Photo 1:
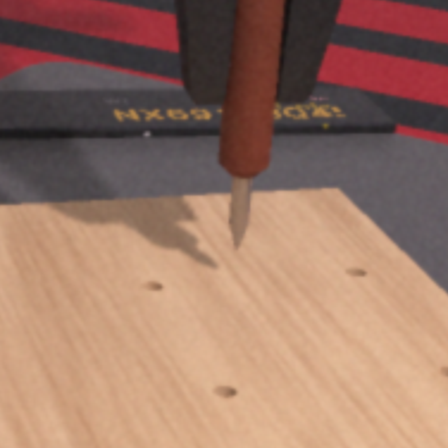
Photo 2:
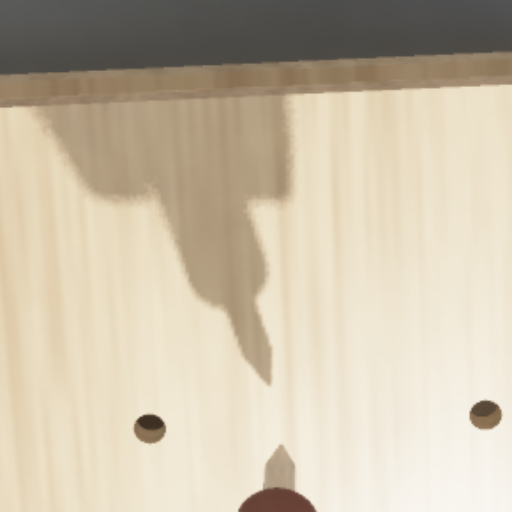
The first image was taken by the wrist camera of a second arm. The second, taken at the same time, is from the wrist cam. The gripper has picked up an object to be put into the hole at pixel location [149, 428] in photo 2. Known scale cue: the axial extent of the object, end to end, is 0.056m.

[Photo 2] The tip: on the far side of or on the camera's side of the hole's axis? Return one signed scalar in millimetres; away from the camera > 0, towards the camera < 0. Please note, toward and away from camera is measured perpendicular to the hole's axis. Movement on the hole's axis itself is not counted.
-2

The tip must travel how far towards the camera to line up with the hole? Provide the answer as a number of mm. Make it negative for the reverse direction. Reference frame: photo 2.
-2

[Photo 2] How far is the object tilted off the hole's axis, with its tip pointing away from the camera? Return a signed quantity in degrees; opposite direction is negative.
-1
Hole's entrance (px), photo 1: x=152, y=286
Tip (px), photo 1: x=236, y=250
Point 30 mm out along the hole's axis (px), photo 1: x=164, y=130
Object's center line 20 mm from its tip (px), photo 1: x=244, y=148
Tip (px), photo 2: x=281, y=446
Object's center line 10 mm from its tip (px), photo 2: x=279, y=490
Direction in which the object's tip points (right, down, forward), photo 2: [0.04, -0.26, 0.97]
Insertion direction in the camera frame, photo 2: [0.01, -0.23, 0.97]
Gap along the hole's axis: 6 mm
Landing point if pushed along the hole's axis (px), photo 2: x=281, y=421
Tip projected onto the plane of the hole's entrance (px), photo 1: x=233, y=280
